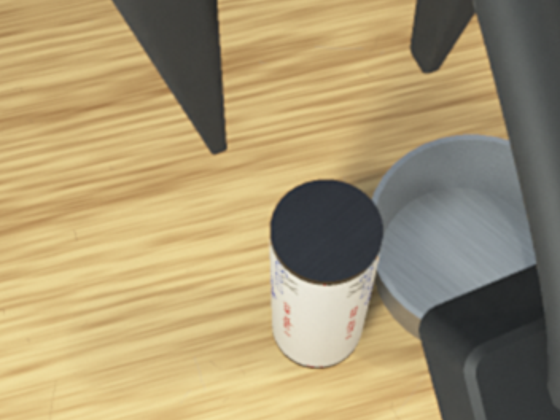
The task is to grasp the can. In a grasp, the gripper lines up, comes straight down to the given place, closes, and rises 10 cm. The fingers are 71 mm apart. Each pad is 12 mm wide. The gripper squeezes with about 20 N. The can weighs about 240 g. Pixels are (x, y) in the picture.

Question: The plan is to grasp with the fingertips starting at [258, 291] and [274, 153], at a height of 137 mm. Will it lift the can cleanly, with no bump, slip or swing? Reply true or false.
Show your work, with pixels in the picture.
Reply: Way in: clear.
Between the pads: nothing. They close 3 mm short of it.
Answer: false
